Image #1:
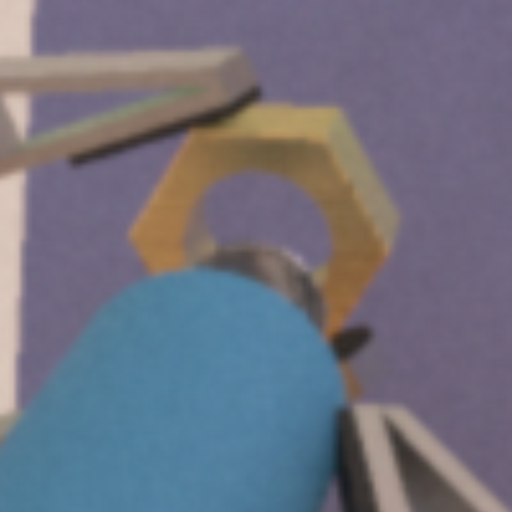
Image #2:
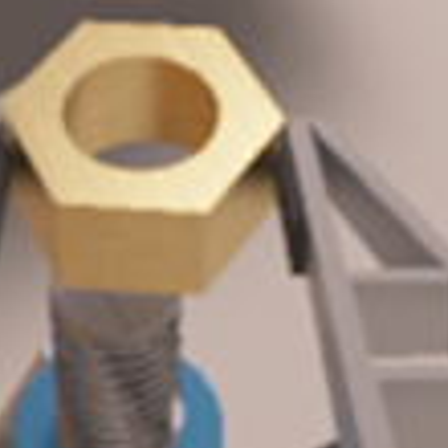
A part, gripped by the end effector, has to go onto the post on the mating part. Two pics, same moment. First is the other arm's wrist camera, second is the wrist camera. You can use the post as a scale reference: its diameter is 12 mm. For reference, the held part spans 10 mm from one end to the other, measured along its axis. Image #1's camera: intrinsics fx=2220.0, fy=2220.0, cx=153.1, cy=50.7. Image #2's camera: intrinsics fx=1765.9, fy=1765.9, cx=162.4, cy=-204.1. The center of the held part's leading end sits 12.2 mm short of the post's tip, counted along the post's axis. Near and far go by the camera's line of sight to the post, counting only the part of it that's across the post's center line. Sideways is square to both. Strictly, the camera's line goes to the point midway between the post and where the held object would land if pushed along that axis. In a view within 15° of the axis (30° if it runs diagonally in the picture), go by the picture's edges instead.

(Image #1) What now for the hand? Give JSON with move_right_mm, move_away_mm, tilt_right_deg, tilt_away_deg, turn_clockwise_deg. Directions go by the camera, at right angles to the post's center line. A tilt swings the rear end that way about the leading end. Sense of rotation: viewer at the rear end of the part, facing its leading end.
{"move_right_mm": 2.4, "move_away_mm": 0.6, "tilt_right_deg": 0, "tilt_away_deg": 0, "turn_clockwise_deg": 0}
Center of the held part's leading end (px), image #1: (256, 244)
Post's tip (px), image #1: (254, 311)
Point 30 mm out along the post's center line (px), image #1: (309, 206)
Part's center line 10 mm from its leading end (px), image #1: (275, 212)
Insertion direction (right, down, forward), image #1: [-0.21, 0.21, -0.96]
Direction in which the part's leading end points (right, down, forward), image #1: [-0.20, 0.20, -0.96]
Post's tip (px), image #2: (115, 284)
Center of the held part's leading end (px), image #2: (141, 198)
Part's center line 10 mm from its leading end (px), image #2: (141, 113)
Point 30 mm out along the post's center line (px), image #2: (111, 31)
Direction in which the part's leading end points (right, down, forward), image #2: [0.00, 0.80, 0.59]
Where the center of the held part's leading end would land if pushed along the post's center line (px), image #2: (142, 294)
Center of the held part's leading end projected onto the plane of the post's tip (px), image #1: (230, 290)
